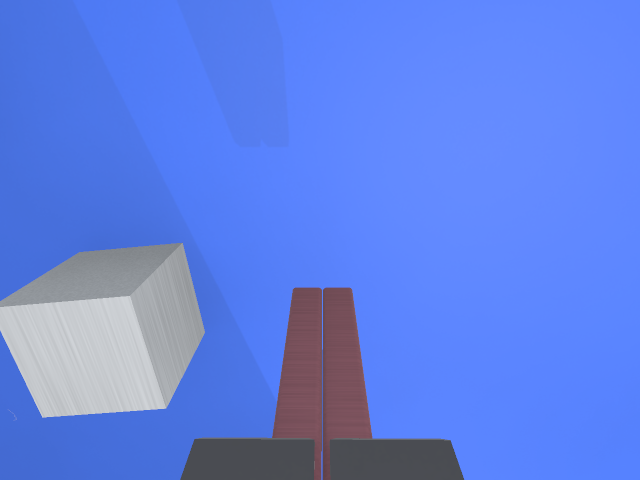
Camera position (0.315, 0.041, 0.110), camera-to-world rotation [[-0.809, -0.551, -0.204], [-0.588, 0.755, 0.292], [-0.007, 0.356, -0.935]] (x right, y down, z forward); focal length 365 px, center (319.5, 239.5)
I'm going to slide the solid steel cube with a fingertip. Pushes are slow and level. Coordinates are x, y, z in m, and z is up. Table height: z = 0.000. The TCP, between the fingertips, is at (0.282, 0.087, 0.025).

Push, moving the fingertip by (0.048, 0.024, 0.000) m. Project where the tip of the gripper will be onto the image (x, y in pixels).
(122, 291)

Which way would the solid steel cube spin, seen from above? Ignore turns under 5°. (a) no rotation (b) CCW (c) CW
b

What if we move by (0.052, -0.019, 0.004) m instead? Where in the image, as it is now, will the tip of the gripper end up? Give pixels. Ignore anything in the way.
(181, 150)

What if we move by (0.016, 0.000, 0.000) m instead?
(274, 292)

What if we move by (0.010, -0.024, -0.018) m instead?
(344, 214)
